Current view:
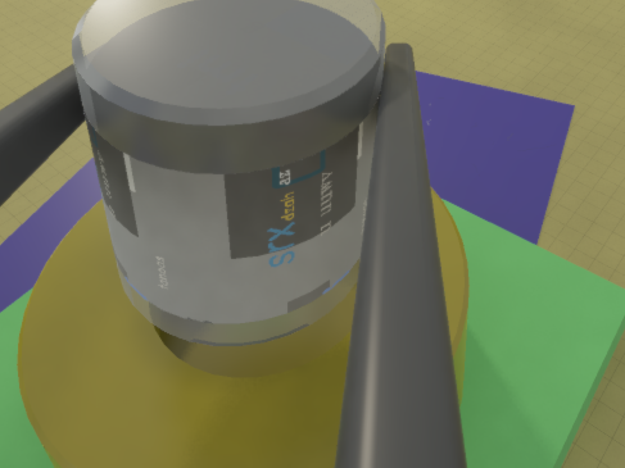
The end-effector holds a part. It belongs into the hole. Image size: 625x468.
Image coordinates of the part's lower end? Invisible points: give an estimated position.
(249, 238)
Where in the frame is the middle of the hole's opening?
(266, 269)
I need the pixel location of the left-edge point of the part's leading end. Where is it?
(128, 262)
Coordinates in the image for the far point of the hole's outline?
(251, 189)
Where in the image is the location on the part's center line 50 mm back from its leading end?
(239, 80)
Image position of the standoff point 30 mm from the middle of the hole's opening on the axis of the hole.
(253, 194)
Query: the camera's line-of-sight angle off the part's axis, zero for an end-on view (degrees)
40°
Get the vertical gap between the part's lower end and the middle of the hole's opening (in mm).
26.0 mm
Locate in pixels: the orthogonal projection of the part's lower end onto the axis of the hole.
(255, 204)
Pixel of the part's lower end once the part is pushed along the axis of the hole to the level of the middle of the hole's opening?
(261, 303)
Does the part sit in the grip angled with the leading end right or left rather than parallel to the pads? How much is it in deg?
left, 5°
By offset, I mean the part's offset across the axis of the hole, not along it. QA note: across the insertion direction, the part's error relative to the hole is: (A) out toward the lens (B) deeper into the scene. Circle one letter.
A
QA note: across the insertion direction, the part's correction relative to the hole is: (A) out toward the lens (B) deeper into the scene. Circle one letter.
B
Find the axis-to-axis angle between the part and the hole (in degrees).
5°
